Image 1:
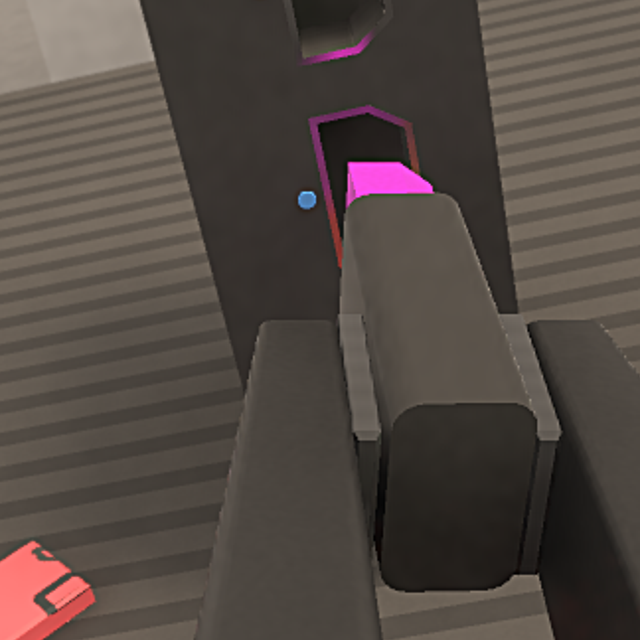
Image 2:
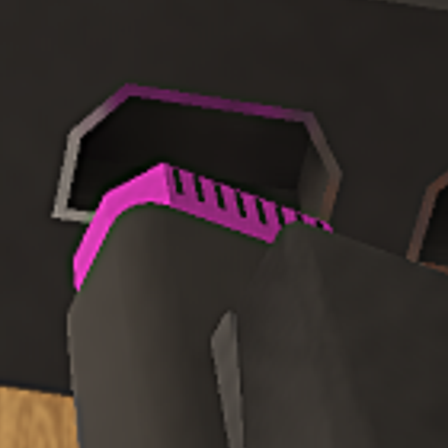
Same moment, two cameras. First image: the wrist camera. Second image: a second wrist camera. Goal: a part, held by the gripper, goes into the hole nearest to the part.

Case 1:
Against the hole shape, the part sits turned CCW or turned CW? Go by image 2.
CW

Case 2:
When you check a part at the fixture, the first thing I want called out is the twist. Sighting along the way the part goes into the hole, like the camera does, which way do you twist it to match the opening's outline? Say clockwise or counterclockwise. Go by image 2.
counterclockwise

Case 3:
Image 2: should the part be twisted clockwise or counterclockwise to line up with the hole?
counterclockwise
